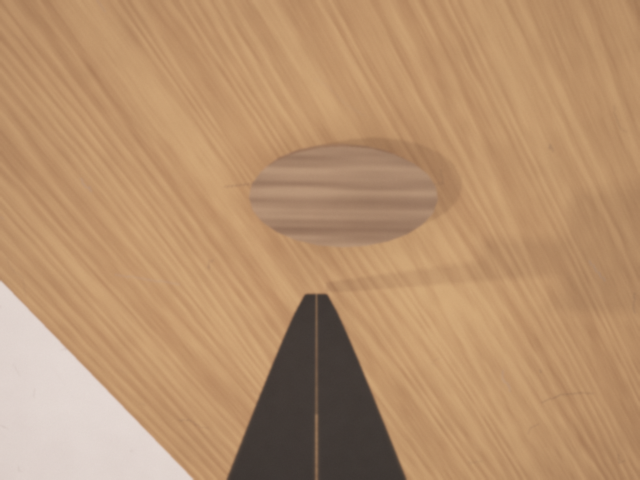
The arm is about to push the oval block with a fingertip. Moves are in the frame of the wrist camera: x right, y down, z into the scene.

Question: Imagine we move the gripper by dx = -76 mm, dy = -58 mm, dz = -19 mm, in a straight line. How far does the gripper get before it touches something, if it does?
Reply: All the way
